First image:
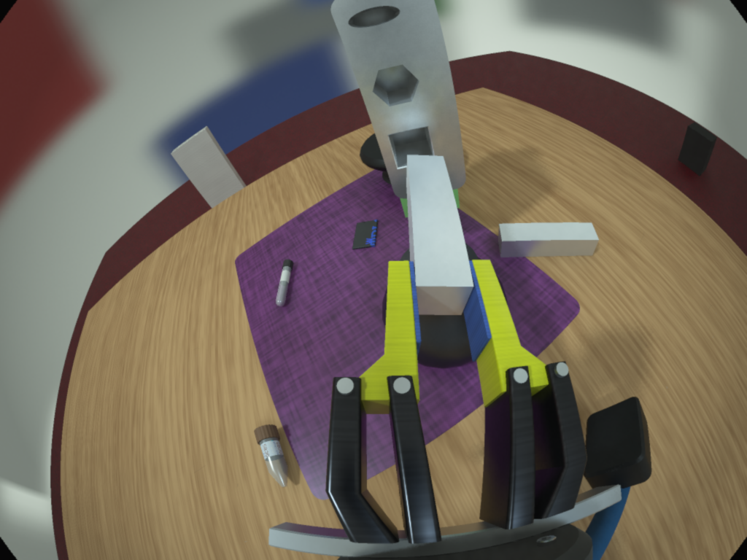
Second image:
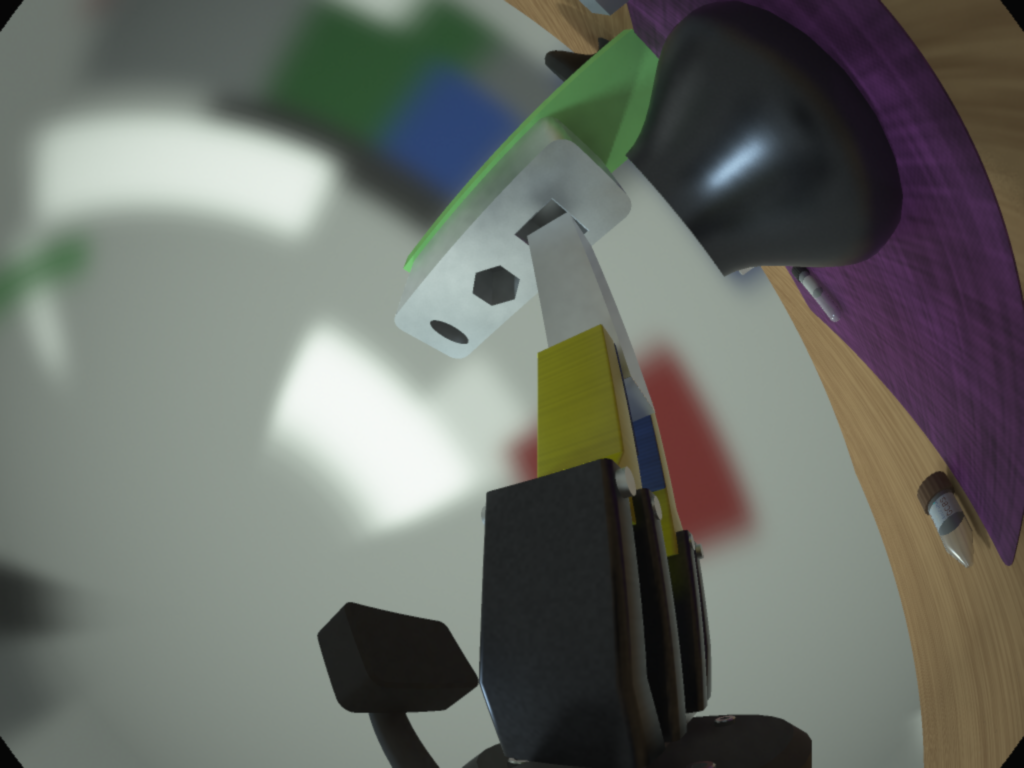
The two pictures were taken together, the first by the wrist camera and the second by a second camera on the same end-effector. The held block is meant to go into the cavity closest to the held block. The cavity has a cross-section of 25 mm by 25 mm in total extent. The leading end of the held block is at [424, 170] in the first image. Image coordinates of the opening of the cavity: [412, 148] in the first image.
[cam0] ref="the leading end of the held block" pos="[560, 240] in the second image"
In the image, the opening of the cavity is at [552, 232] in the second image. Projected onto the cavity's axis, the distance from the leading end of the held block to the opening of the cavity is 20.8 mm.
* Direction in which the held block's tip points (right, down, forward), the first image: [0.05, -0.81, 0.58]
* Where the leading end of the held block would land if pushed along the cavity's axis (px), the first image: [419, 154]
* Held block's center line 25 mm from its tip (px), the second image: [570, 272]
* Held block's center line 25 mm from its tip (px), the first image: [428, 195]
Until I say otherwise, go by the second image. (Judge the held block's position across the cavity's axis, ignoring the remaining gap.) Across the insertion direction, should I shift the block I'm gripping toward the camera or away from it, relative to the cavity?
I should shift it away from the camera.
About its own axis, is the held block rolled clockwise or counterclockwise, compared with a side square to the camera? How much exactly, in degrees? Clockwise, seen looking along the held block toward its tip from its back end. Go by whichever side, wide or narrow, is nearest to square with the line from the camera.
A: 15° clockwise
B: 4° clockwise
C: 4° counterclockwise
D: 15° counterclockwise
D
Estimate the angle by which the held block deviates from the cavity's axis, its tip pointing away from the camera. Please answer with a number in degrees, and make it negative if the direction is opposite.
-2
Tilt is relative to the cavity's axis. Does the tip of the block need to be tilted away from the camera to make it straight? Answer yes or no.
yes
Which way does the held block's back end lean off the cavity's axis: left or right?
Right
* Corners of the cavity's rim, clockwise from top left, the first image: [388, 135], [427, 127], [434, 160], [397, 168]
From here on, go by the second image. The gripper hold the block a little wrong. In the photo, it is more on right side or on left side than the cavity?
Right side
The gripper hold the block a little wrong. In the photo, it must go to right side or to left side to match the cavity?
Left side
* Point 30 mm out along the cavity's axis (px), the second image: [559, 264]
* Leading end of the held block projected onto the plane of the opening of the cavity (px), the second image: [555, 220]
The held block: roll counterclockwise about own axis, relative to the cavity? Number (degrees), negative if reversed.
-14
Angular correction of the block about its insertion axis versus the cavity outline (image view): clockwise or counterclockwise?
counterclockwise
